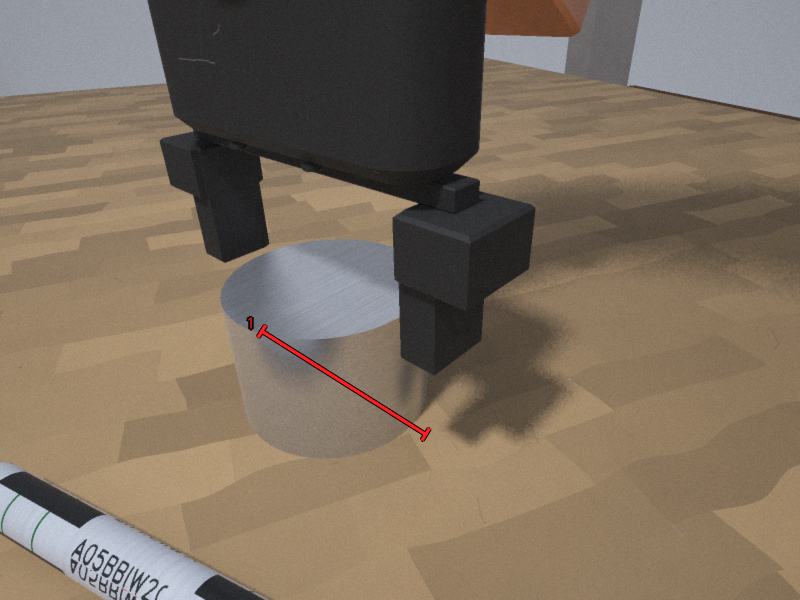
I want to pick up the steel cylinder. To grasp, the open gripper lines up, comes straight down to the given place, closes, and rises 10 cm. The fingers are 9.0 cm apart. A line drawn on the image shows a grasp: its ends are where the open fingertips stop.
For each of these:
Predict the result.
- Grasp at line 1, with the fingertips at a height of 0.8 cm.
It's held firmly, and lifts cleanly.
